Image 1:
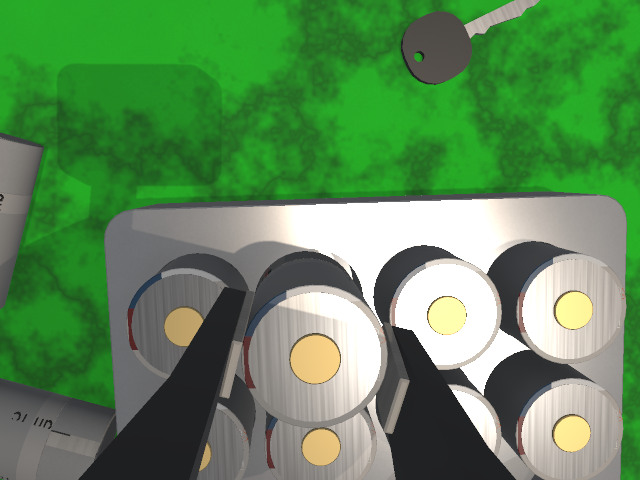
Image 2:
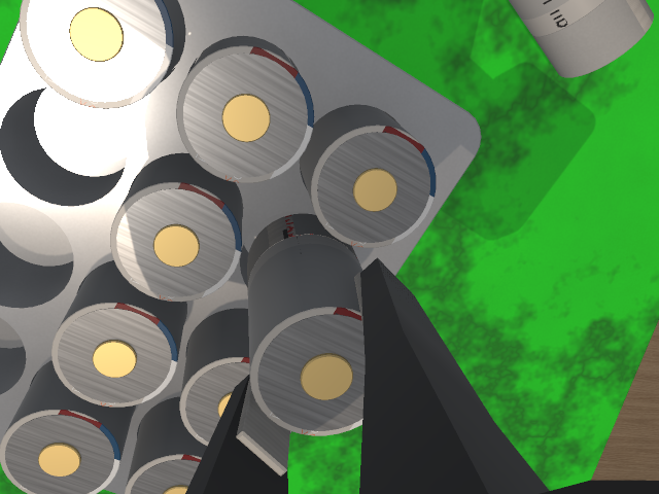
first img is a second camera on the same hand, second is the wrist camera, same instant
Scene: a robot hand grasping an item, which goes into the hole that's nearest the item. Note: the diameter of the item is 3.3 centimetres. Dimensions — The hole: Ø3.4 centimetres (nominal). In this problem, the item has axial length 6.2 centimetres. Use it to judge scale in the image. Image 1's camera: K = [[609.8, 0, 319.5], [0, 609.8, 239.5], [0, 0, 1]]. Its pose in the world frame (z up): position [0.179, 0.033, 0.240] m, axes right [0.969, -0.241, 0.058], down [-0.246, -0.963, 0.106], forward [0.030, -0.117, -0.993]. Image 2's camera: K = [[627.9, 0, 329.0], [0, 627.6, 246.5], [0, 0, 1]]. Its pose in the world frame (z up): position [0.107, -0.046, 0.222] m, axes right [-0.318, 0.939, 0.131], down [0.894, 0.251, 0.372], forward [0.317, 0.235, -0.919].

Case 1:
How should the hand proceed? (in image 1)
Move the item 2 mm to the right and 1 mm toward the bottom of the picture. Then push it straight in.
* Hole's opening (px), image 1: (312, 299)
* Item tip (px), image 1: (305, 301)
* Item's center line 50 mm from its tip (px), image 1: (312, 344)
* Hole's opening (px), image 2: (294, 262)
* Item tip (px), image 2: (301, 263)
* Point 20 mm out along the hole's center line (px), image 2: (299, 289)
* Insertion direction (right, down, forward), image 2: [-0.13, -0.37, 0.92]
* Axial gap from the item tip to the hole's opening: 6 mm
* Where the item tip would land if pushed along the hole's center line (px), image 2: (299, 256)
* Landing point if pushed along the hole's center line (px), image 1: (305, 298)
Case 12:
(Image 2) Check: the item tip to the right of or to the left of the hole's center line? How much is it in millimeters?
Right, 2 mm
